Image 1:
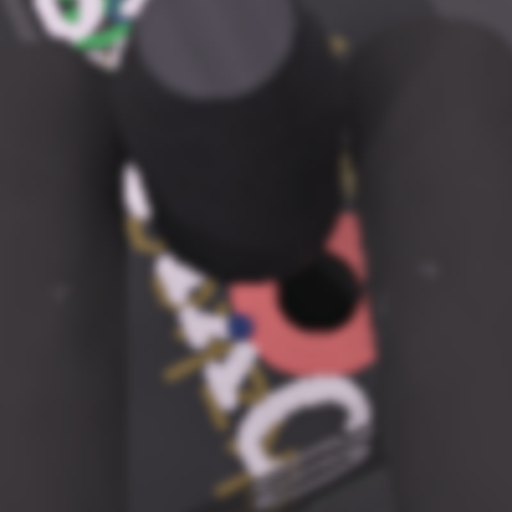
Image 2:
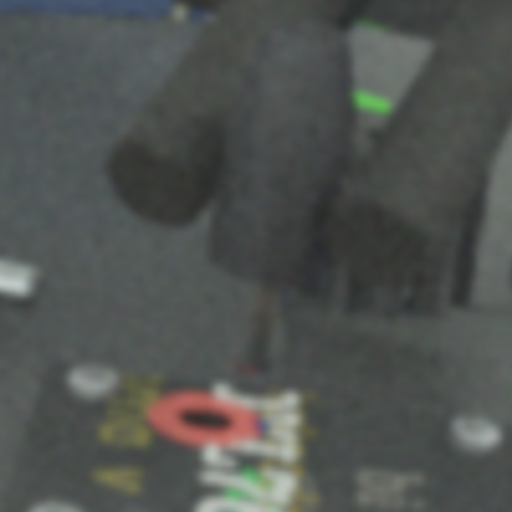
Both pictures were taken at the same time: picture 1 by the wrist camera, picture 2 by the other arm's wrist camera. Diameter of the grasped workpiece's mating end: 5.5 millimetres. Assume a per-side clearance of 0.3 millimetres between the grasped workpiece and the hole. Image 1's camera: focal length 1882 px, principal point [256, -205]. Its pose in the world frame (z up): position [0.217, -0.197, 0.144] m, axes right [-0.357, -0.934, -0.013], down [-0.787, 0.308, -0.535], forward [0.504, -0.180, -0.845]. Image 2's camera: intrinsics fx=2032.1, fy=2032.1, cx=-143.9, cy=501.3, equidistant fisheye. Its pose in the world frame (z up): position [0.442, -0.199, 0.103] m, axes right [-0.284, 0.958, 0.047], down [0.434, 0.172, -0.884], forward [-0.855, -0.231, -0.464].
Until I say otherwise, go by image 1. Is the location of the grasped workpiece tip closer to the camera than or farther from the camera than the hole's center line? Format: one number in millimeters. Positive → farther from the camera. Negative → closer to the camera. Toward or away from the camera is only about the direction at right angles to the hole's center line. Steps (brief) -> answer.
Image 1: bottom at [257, 247], hole at [318, 291]
Image 2: bottom at [247, 365], hole at [205, 419]
Let g be the gap along the axis, d the offset away from image 1's camera, and s the offset to the right in image 1
s ≈ -4.1 mm
In image 1 it looks 2.6 mm out along the axis: 0.3 g + 0.95 d + 0.05 s = 2.6
In image 2 it looks 5.9 mm out along the axis: 0.91 g - 0.37 d + 0.18 s = 5.9
Solving: g = 7.5 mm, d = 0.6 mm
Answer: 0.6
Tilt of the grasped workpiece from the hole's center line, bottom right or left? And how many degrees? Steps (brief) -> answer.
Bottom at [257, 247]
30 mm back along its center line: [221, 61]
If it were straight, that would be at [249, 56]
The difference has a component of 27.9 px left
At about 19.18 px/mm, that's 27.9 / 19.18 = 1.5 mm
Its top leans asin(1.5 / 30) = 3° that way, so its bottom points right
Answer: Right, 3°
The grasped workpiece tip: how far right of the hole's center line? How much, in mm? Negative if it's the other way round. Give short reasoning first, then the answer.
Bottom at [257, 247], hole at [318, 291]
Gap along the axis ≈ 7.5 mm
Pushed straight in, it lands at [258, 283]
Its miss has a component of 59.5 px left
Scale that way ≈ 14.52 px/mm
Offset = 59.5 / 14.52 = 4.1 mm
Answer: -4.1
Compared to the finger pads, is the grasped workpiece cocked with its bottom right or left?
Right
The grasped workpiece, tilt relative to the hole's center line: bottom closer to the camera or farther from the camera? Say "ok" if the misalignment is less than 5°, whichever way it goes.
ok
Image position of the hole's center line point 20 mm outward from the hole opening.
[322, 187]
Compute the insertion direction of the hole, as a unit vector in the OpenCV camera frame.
[0.01, 0.54, 0.84]
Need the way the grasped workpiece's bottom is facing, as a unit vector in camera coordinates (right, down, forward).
[0.06, 0.53, 0.85]
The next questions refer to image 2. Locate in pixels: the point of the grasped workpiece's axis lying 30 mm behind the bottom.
[300, 77]
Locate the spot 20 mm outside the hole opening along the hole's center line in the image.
[229, 235]
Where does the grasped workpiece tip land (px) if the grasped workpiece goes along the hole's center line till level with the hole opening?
[237, 433]
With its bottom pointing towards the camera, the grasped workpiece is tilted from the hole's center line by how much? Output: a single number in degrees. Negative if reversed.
-1
